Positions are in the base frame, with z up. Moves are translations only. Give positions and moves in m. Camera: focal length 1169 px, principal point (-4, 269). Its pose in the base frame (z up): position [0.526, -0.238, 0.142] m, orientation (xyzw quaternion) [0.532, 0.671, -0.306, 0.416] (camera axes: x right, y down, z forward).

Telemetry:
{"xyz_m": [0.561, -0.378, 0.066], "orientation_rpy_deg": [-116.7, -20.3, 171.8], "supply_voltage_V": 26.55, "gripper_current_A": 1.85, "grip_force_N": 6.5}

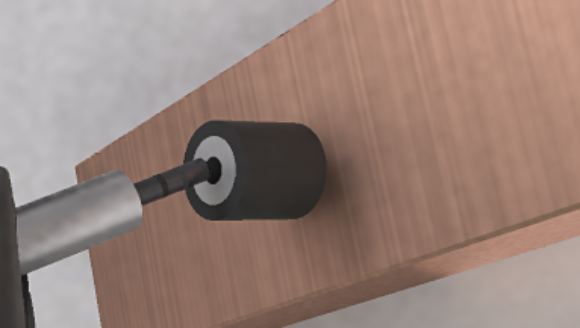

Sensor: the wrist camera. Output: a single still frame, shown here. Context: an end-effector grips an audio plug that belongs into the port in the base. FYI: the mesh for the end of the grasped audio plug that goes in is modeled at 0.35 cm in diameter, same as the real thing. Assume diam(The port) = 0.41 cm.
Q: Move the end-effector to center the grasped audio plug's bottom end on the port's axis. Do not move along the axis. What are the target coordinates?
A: [0.561, -0.377, 0.066]
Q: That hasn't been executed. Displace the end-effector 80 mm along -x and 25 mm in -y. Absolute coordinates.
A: [0.481, -0.403, 0.066]
